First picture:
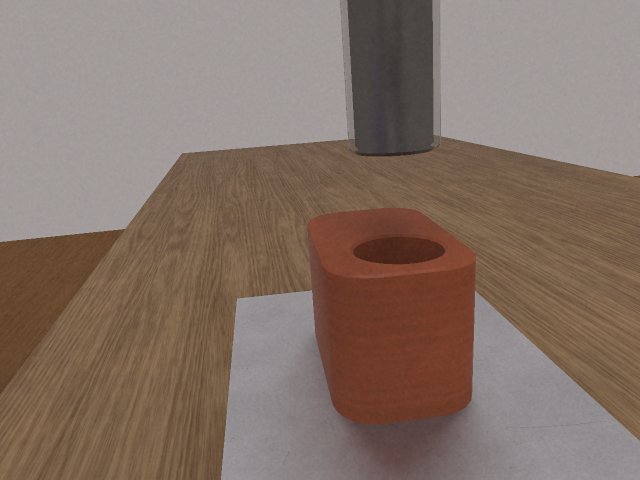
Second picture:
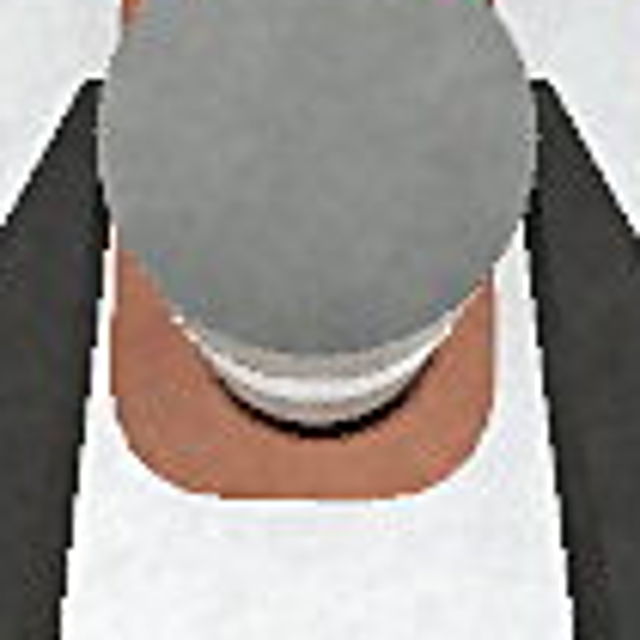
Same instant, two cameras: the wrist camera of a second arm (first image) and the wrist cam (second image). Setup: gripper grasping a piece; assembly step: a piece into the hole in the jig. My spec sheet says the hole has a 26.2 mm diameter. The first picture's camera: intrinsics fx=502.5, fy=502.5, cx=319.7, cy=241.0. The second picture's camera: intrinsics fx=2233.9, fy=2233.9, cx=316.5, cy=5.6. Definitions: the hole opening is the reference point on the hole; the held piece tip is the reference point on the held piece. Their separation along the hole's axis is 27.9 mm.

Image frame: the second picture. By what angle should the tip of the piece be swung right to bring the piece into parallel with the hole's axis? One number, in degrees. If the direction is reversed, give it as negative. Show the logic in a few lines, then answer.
Tip at (316,294)
50 mm back along its center line: (316,231)
If it were straight, that would be at (324,232)
The difference has a component of 7.8 px left
At about 13.3 px/mm, that's 7.8 / 13.3 = 0.6 mm
Its back end leans asin(0.6 / 50) = 1° that way, so its tip points right
=> -1
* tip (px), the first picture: (394,150)
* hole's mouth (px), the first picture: (398,247)
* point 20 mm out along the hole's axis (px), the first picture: (396,178)
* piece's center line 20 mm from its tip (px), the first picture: (391,72)
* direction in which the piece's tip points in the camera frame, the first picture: [0.08, 0.95, 0.30]
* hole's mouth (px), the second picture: (320,316)
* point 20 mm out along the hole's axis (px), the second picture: (322,299)
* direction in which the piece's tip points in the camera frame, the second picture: [0.00, 0.22, 0.98]
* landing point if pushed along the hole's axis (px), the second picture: (313,318)
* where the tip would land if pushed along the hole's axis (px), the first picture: (396,248)
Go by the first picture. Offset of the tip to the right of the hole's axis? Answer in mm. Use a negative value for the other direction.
-0.6
